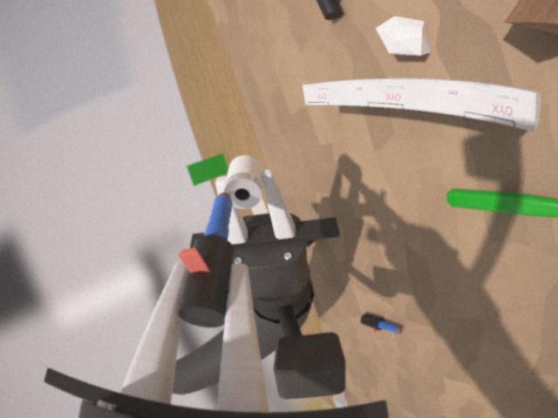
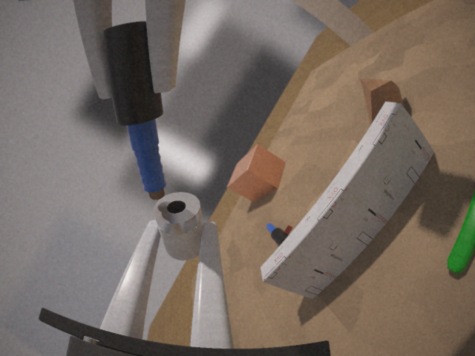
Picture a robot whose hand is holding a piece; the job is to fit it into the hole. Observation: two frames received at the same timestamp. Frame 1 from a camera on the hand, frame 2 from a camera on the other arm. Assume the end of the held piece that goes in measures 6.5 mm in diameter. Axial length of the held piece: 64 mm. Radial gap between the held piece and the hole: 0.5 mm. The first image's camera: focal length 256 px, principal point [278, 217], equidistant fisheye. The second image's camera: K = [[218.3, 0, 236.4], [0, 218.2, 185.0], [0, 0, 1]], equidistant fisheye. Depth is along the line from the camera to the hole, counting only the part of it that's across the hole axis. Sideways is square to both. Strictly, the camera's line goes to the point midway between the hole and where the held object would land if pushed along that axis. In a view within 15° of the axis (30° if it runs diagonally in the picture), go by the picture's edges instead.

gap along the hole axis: 4 mm
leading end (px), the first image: [224, 197]
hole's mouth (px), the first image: [242, 194]
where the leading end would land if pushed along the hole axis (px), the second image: [159, 202]
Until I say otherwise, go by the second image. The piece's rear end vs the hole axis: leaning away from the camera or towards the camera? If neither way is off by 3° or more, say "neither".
neither
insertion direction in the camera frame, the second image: [0.00, 0.81, 0.58]
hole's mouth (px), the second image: [176, 206]
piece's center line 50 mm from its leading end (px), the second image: [133, 69]
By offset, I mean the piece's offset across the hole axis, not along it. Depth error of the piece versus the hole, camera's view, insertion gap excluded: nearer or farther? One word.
farther
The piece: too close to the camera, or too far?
Too far
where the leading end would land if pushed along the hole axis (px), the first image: [225, 192]
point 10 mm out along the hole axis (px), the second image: [172, 186]
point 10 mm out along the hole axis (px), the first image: [240, 207]
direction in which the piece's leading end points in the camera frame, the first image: [-0.02, -0.67, 0.74]
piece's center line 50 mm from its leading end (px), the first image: [207, 282]
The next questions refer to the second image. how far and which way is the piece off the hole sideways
7 mm left
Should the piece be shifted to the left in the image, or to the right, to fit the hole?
It should be shifted to the right.
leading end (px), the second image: [157, 195]
